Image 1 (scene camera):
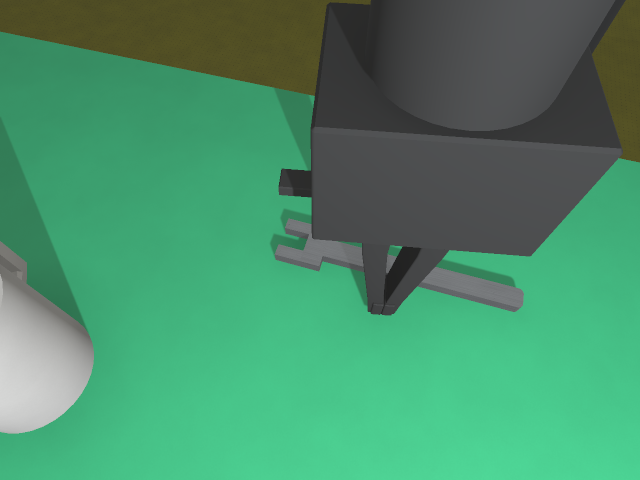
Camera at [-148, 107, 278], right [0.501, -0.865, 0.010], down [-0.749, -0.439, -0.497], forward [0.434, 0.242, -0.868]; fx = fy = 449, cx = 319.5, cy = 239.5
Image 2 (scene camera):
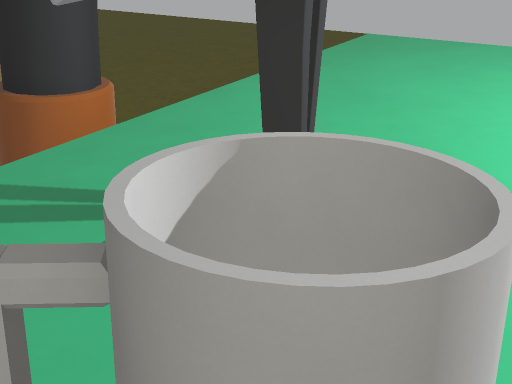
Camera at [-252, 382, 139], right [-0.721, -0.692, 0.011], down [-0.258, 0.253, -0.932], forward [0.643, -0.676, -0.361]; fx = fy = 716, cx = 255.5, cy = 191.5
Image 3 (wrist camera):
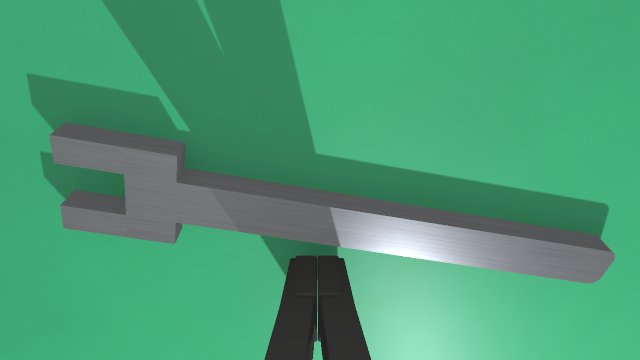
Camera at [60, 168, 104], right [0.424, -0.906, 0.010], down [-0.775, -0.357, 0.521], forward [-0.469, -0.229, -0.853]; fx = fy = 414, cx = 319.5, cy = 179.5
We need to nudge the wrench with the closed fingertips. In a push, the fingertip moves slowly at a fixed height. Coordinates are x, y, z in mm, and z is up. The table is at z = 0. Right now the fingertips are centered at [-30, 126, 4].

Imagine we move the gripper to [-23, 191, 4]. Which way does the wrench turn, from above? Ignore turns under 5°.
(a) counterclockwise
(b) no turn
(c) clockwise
c

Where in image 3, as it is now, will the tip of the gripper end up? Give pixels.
[122, 195]

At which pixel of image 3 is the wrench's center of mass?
[327, 218]
